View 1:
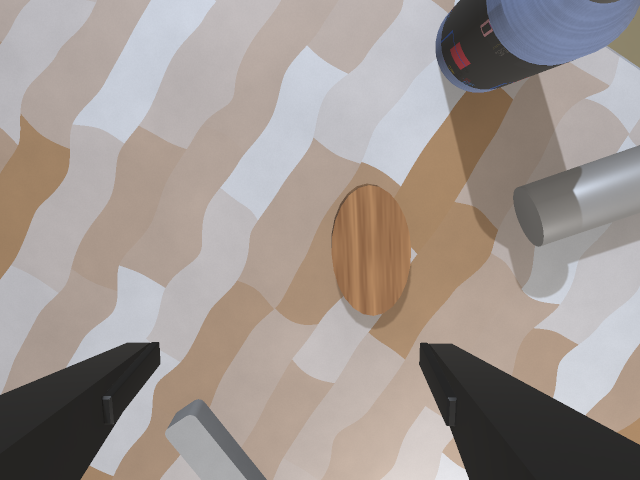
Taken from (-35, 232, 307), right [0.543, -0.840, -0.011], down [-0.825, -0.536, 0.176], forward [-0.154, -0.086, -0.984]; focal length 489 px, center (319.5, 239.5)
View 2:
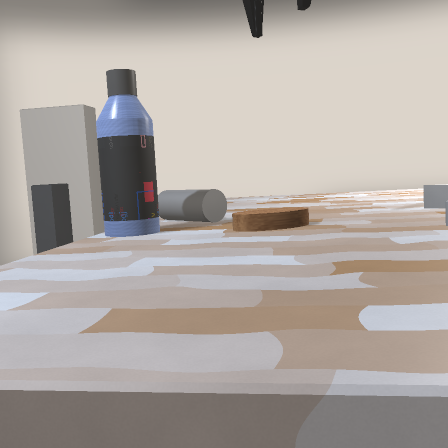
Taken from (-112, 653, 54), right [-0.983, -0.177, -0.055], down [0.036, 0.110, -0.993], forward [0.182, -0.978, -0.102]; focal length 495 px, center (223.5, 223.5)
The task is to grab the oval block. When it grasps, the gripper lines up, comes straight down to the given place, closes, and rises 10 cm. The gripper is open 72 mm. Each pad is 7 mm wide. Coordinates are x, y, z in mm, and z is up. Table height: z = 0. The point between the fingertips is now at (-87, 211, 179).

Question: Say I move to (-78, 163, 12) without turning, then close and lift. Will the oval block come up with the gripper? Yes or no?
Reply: Yes

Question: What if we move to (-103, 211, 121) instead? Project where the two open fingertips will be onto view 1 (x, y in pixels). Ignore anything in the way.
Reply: (188, 326) and (368, 326)

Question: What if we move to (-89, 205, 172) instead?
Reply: (179, 359) and (424, 360)
